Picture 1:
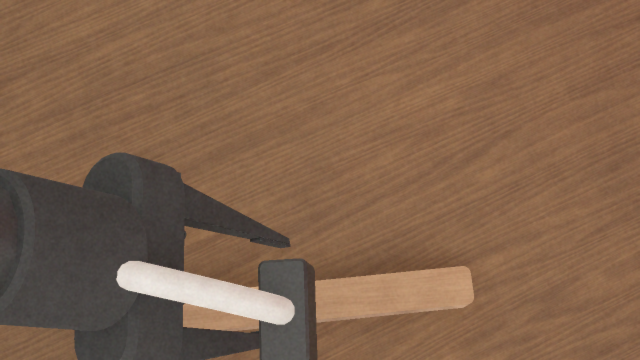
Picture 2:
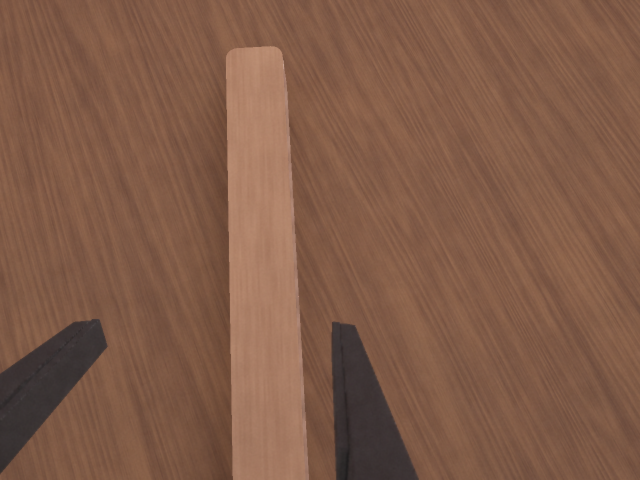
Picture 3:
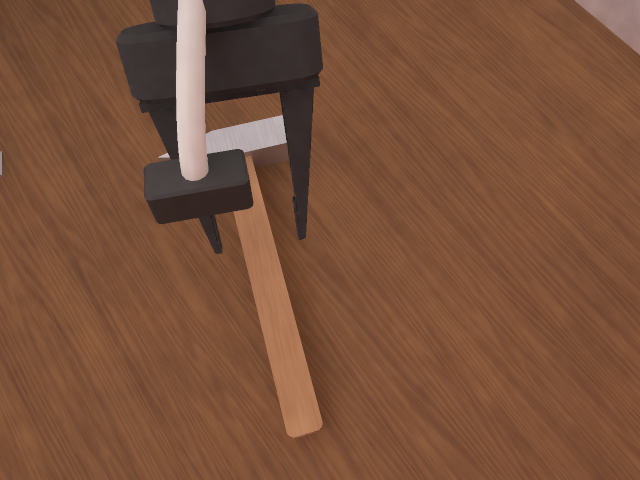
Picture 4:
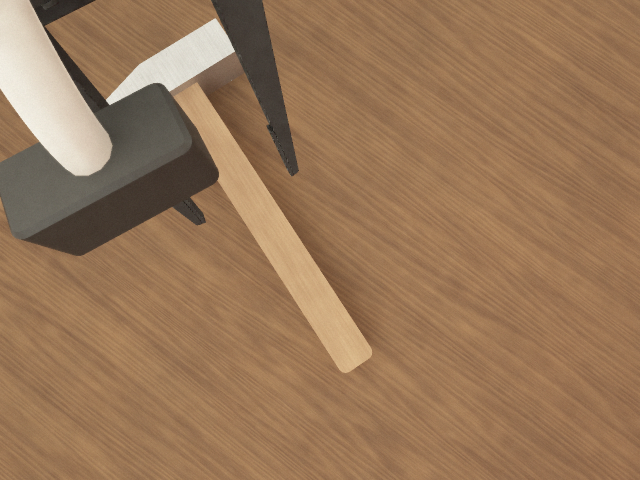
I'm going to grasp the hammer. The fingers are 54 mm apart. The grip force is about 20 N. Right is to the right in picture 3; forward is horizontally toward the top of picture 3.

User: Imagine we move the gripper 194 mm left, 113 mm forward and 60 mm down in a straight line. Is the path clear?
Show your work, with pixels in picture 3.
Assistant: Path of the gripper's tip: (260, 244) to (56, 152)
Height above the table: 79 mm to 19 mm
Nothing is in the way.
Answer: Yes
